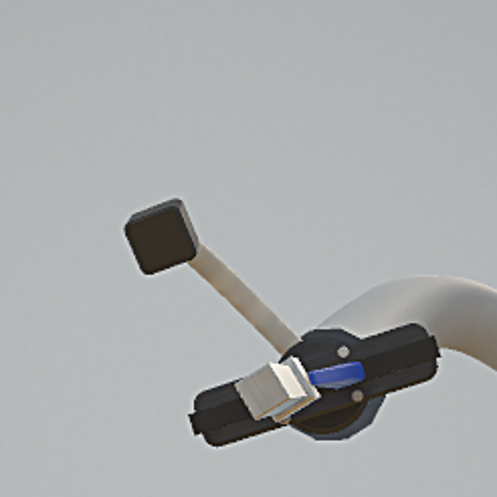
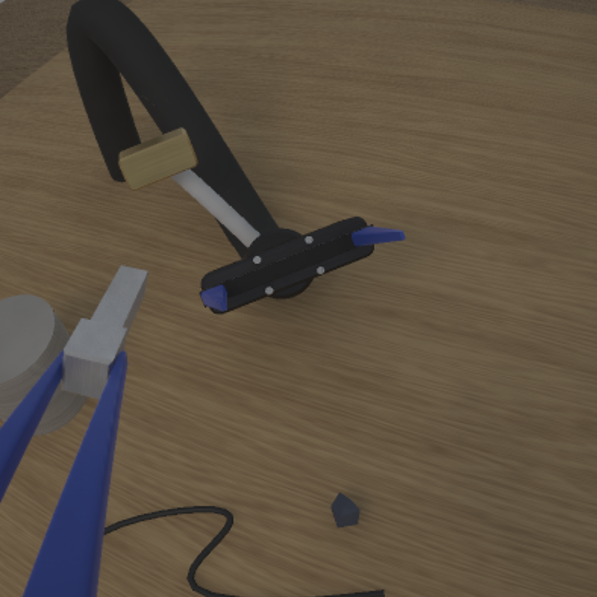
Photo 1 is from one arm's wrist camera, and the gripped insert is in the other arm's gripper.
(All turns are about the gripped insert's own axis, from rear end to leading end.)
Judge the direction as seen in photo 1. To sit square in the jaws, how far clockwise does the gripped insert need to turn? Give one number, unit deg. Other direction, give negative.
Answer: +13.7
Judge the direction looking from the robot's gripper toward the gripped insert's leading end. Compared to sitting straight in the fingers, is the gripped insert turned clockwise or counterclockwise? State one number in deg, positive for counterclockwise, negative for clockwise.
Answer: -13.7
